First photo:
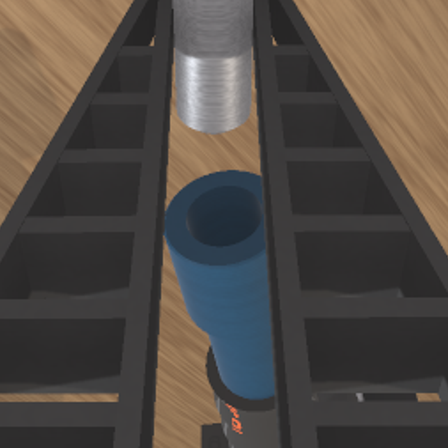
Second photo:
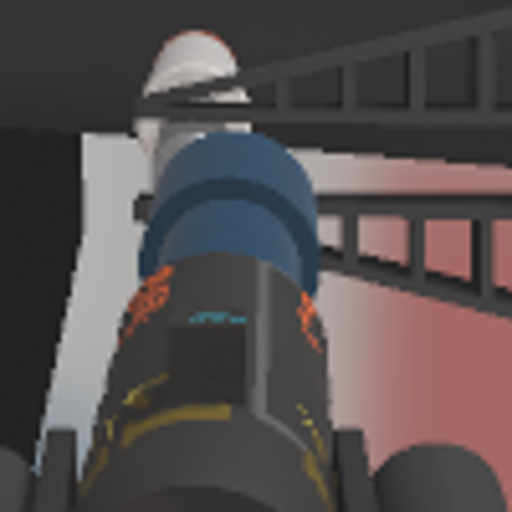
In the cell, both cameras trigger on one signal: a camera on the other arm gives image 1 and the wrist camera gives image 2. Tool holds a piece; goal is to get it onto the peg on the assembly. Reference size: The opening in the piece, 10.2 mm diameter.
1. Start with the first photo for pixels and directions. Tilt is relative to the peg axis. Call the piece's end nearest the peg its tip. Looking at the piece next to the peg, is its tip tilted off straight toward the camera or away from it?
Its tip is tilted off toward the camera.
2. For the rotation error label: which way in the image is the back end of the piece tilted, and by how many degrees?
Right, 9°
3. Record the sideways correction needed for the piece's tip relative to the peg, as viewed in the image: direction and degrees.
Right, 9°
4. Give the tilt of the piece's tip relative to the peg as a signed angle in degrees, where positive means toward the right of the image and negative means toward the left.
-9°
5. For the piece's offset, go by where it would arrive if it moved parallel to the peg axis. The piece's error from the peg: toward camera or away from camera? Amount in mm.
Toward camera, 4.3 mm.
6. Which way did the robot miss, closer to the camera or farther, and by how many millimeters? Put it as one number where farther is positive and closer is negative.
-4.3 mm
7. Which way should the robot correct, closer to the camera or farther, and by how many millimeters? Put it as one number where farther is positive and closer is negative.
+4.3 mm
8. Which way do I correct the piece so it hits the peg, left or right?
left
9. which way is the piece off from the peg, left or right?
right
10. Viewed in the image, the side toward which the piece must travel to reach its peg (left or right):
Left
